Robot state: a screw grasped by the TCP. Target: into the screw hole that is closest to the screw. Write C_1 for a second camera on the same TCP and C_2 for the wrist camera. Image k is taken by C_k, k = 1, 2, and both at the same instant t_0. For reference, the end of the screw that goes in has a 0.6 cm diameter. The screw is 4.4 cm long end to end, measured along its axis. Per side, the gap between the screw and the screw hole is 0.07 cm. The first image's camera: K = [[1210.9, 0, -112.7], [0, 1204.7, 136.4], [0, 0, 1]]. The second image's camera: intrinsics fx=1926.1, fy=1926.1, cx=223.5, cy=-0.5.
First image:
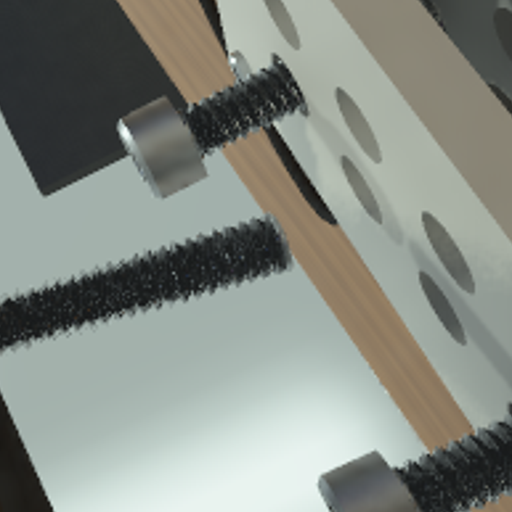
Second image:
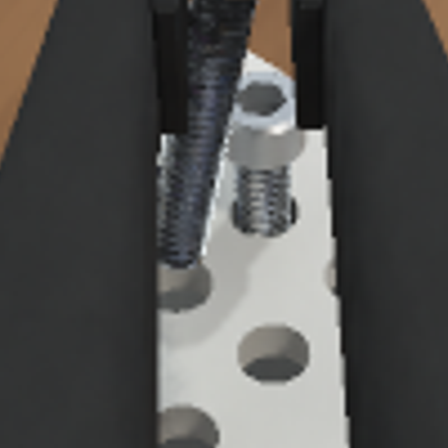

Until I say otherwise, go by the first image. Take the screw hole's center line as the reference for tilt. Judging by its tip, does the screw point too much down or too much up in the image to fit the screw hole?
down
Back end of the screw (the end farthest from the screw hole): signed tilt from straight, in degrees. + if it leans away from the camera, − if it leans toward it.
-4°
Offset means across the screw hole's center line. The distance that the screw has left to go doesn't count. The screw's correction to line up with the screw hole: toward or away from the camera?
Away
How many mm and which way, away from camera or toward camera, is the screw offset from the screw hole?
2.9 mm toward the camera.
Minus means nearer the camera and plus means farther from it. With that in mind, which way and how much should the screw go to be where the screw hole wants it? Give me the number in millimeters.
+2.9 mm
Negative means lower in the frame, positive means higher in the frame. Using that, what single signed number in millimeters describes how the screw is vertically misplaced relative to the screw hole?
-1.1 mm
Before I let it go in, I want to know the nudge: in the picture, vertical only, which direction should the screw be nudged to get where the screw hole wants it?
Up
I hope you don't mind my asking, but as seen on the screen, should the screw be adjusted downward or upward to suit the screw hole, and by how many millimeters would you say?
Upward, 1.1 mm
